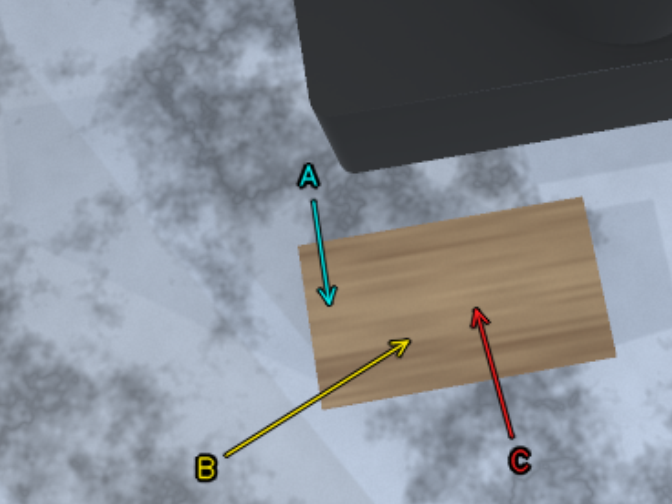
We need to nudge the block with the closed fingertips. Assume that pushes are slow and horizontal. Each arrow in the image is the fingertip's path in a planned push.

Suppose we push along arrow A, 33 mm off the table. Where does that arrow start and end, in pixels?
From (313, 201) to (329, 303)

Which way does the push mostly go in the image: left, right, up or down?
down

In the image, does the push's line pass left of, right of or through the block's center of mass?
Left of it

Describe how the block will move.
It slides, and turns counterclockwise by about 20° (seen from above).
